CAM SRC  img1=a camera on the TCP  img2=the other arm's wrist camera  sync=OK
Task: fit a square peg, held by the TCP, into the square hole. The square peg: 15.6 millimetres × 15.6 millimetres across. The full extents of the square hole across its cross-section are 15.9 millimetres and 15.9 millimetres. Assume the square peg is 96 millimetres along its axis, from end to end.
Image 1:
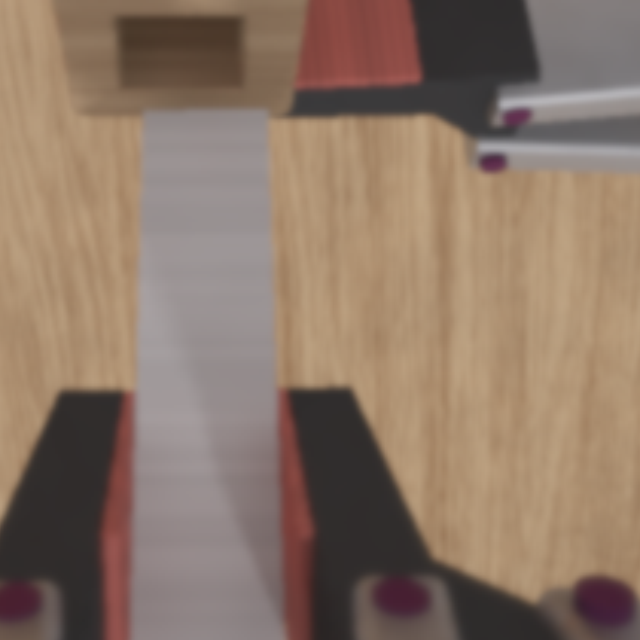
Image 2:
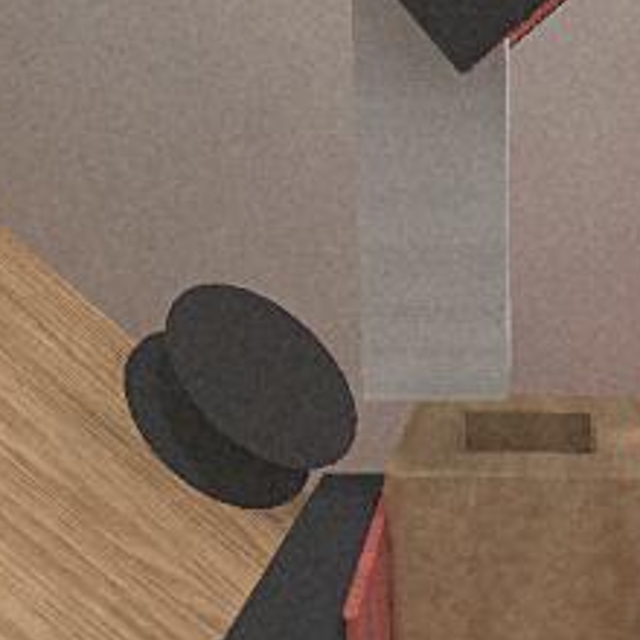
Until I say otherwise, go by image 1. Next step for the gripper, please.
Move the square peg 3.2 mm left and 9.9 mm to the near side. Then push it straight in.
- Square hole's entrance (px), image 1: (180, 55)
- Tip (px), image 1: (205, 141)
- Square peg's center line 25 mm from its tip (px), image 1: (206, 319)
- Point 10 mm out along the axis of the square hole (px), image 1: (180, 123)
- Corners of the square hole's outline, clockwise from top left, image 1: (113, 17), (246, 17), (241, 90), (120, 90)
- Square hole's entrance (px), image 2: (526, 429)
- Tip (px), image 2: (441, 381)
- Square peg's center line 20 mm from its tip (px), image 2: (438, 209)
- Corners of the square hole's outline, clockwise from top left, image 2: (465, 409), (590, 410), (596, 452), (454, 451)
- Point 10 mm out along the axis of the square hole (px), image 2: (526, 348)
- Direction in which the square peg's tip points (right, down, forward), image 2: [0.00, 0.98, 0.18]
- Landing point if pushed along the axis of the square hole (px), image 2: (442, 437)
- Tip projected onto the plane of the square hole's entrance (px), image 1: (205, 97)

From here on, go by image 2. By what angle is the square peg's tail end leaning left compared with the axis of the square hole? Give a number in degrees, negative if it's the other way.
0

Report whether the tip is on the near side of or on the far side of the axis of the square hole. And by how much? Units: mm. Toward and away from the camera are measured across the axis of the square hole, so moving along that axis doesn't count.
2.6 mm to the near side

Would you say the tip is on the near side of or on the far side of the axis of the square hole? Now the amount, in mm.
2.6 mm to the near side
